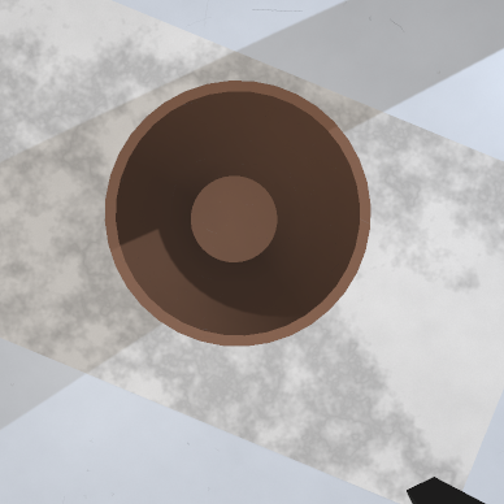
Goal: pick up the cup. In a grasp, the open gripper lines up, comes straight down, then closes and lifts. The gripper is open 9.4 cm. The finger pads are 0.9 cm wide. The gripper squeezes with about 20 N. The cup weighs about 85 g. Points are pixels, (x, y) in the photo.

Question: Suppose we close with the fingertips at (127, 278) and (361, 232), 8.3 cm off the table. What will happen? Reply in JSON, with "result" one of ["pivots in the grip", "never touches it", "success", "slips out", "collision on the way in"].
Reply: {"result": "success"}
